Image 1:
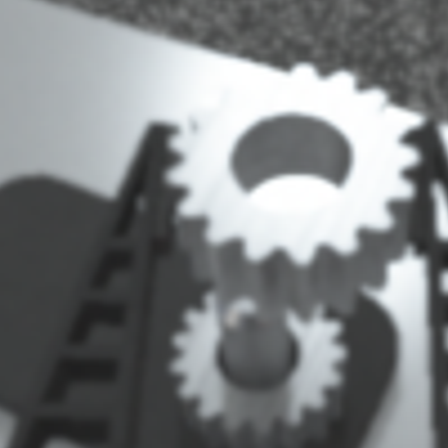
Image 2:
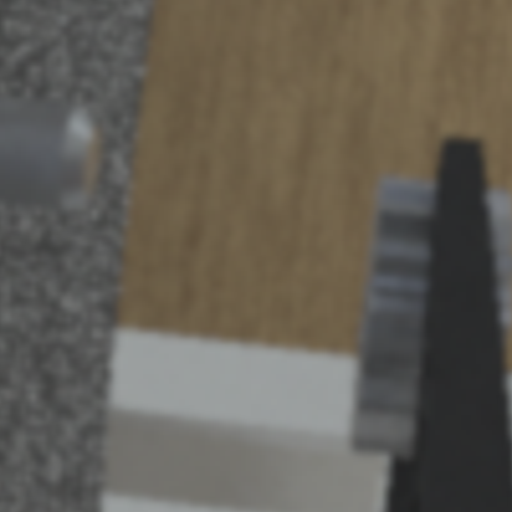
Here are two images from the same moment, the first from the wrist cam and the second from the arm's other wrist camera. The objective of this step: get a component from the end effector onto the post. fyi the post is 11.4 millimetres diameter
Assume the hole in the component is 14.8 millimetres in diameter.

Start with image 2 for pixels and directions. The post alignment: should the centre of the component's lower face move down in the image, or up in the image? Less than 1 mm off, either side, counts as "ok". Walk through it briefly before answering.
Leading end at (364, 313), post at (92, 161)
Gap along the axis ≈ 30.5 mm
Pushed straight on, it lands at (79, 278)
Its miss has a component of 118.5 px down in the image
Scale that way ≈ 9.53 px/mm
Offset = 118.5 / 9.53 = 12.4 mm
So: up

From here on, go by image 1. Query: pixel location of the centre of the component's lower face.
(296, 225)

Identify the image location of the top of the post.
(249, 292)

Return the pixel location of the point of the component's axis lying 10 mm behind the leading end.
(293, 176)

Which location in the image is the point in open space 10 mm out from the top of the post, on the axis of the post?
(244, 255)

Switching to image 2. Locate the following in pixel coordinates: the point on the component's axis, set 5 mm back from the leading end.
(412, 318)

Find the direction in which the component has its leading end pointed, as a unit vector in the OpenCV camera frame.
[-0.99, -0.12, -0.12]

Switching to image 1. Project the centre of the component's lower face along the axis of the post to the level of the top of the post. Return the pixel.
(303, 344)

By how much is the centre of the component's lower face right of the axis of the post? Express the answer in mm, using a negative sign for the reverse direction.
+7.3

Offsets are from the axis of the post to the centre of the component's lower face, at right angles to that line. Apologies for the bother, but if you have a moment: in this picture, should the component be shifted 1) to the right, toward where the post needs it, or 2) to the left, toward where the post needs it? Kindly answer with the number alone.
2
